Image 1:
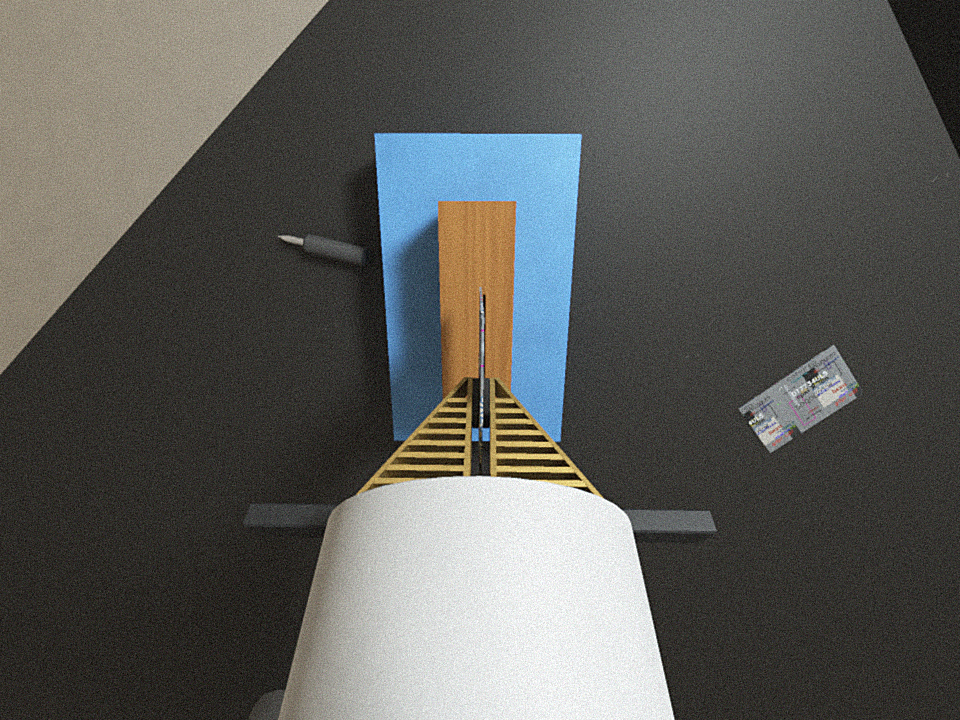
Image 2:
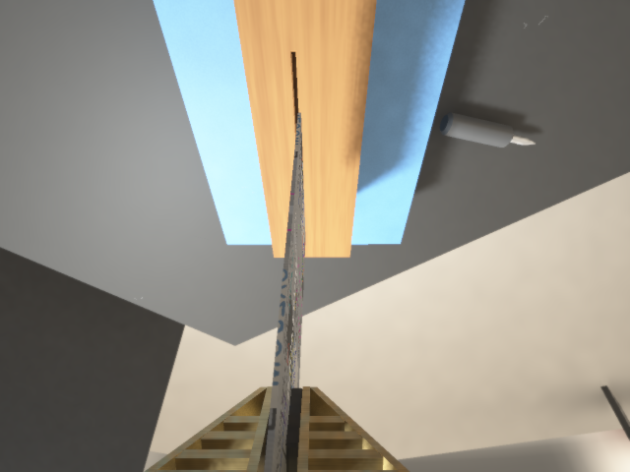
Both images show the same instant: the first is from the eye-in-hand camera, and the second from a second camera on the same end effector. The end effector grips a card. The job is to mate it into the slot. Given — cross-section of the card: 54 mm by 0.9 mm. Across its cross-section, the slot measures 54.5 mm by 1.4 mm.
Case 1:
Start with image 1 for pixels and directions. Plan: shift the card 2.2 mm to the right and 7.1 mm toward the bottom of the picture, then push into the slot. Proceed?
Yes. It's already straight, so go ahead.

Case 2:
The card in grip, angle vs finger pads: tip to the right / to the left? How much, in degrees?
Left, 1 degree
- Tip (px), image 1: (479, 340)
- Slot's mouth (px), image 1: (483, 342)
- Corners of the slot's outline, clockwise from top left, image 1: (482, 296), (485, 296), (484, 385), (482, 385)
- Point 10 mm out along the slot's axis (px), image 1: (483, 347)
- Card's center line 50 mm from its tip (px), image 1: (480, 370)
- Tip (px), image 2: (302, 186)
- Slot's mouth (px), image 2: (297, 130)
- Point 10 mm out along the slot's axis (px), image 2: (296, 145)
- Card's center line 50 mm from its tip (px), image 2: (294, 319)
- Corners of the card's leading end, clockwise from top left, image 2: (298, 116), (301, 116), (305, 236), (303, 236)
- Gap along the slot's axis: 24.1 mm
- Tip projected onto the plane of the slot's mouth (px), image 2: (304, 146)
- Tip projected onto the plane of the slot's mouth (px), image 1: (479, 330)

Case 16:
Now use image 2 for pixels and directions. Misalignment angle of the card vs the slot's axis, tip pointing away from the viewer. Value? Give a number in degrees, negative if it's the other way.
-1
